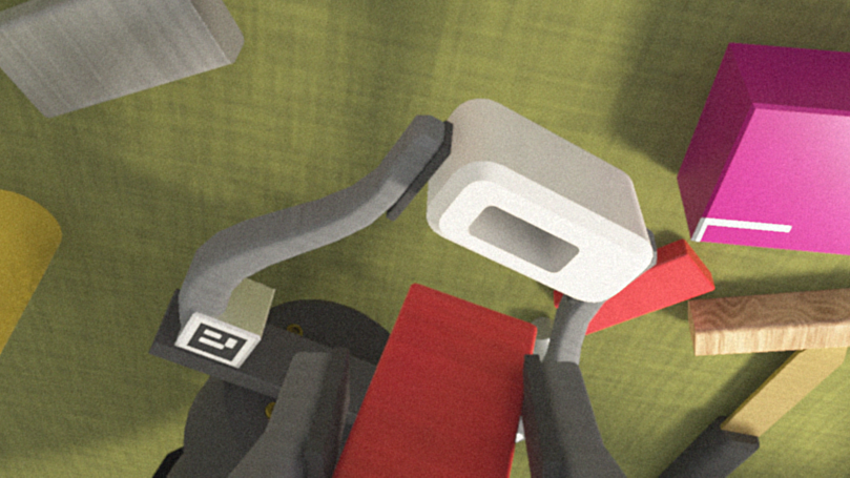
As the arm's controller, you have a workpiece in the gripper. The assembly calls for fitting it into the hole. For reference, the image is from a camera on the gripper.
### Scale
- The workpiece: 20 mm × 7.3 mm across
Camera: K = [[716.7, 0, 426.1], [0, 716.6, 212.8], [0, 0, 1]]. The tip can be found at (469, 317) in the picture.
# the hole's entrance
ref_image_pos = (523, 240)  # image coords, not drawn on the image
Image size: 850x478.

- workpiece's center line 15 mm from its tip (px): (446, 393)
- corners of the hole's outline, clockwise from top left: (489, 202), (583, 249), (555, 275), (463, 232)
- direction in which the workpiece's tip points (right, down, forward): [0.25, -0.57, 0.78]
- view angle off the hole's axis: 43°
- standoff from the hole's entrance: 25.0 mm
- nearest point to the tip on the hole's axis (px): (534, 348)
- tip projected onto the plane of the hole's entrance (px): (468, 211)

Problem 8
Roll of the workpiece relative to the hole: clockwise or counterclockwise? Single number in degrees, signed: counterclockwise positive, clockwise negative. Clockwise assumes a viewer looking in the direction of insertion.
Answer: +18

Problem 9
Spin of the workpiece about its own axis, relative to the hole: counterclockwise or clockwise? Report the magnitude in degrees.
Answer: 18° counterclockwise

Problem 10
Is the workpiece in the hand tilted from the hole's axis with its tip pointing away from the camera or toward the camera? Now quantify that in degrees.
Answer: 6° away

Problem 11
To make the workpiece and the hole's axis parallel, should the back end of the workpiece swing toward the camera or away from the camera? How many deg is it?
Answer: 6° away

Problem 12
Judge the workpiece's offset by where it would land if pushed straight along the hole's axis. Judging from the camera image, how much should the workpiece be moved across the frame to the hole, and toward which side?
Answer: 9.8 mm toward the right

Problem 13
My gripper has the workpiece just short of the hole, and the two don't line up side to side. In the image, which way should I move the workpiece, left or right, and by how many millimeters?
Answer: Right, 9.8 mm

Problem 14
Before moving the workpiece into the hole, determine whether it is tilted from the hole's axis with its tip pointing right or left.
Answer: right

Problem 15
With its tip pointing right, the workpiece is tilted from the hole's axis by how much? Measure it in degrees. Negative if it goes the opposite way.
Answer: +12

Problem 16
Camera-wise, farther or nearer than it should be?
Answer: Nearer

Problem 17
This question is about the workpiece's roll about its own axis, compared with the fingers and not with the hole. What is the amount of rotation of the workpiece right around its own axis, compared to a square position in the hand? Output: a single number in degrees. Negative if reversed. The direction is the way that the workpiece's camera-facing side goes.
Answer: +12
